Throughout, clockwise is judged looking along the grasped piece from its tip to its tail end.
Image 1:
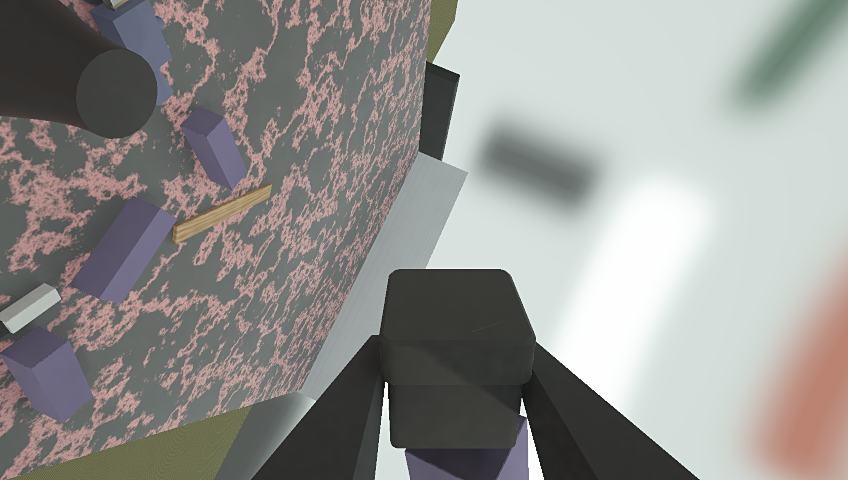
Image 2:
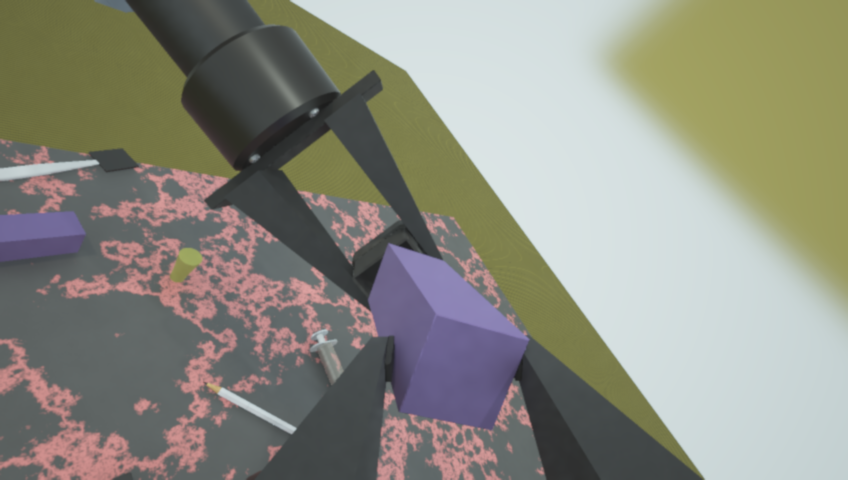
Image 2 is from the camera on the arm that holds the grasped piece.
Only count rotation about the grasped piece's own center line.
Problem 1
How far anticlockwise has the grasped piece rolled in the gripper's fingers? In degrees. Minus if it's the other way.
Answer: +21
